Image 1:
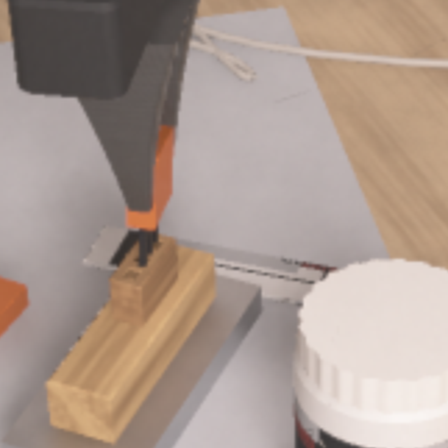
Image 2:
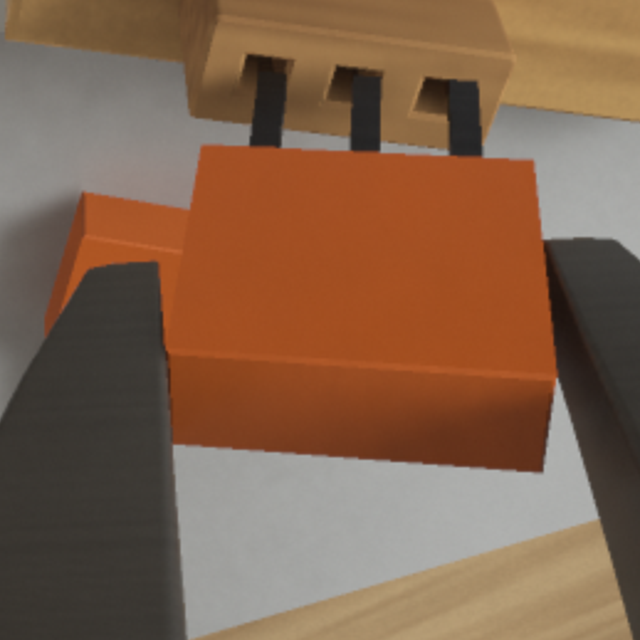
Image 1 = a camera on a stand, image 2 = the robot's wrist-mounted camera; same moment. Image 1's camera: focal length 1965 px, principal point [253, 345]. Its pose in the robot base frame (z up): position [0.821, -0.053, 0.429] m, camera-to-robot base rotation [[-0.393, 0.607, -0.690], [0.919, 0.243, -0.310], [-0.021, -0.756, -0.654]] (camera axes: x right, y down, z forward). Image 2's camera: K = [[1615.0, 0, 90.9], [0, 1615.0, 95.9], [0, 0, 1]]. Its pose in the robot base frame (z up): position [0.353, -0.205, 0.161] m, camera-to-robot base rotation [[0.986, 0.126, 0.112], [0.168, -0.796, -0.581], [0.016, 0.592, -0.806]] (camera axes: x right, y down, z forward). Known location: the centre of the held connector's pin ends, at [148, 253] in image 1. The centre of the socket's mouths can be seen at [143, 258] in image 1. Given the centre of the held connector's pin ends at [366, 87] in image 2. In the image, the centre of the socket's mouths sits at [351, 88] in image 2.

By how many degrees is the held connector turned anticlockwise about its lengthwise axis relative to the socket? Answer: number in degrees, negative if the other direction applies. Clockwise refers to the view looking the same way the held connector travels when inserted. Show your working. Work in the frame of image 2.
Across its tip, its midline runs from [258, 83] to [477, 92]
Matched to the socket, that would run from [261, 63] to [472, 112]
So it's rolled about 13° anticlockwise
Answer: 13
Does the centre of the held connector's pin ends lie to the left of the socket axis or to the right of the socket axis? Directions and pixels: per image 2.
right
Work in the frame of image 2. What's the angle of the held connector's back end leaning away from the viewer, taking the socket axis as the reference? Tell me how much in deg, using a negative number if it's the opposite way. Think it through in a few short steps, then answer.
Tip at [366, 87]
30 mm back along its center line: [358, 325]
If it were straight, that would be at [432, 338]
The difference has a component of 23.2 px toward the viewer
At about 10.08 px/mm, that's 23.2 / 10.08 = 2.3 mm
Its back end leans asin(2.3 / 30) = 4° that way, so its tip points away from the viewer
Answer: -4
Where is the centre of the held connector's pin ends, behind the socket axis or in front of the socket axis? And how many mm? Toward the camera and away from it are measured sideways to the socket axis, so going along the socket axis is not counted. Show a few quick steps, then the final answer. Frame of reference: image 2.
Image 2: tip at [366, 87], socket at [351, 88]
Image 1: tip at [148, 253], socket at [143, 258]
Let g be the gap along the axis, d the offset away from image 2's camera, and s the offset to the right in image 2
s ≈ 1.3 mm
In image 2 it looks 0.2 mm out along the axis: 0.61 g + 0.8 d - 0.01 s = 0.2
In image 1 it looks 1.4 mm out along the axis: 0.79 g + 0.02 d - 0.62 s = 1.4
Solving: g = 2.8 mm, d = -1.9 mm
Answer: in front, 1.9 mm
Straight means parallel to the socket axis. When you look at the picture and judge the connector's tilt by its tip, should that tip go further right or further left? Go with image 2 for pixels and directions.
The tip should go further left.
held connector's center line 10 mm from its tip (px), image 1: [149, 225]
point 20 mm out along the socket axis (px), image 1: [139, 207]
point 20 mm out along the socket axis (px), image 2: [389, 240]
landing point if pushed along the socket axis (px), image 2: [361, 68]
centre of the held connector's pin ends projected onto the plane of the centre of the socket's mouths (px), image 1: [149, 260]
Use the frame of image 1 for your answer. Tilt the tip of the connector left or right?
Right
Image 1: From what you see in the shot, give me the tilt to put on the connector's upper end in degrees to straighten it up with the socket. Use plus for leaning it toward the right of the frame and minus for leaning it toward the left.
-5°
